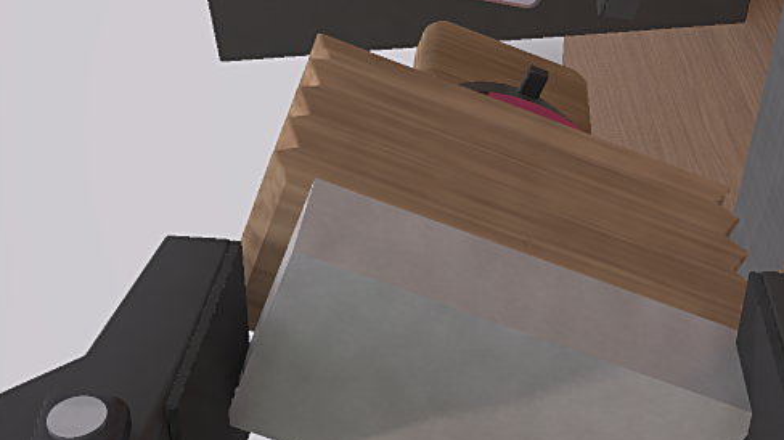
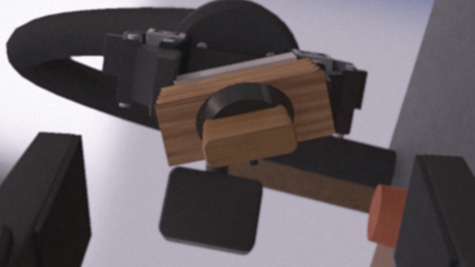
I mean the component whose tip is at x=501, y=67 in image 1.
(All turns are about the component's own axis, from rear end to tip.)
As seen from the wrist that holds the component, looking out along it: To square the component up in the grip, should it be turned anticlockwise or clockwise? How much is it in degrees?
Anticlockwise, 20°
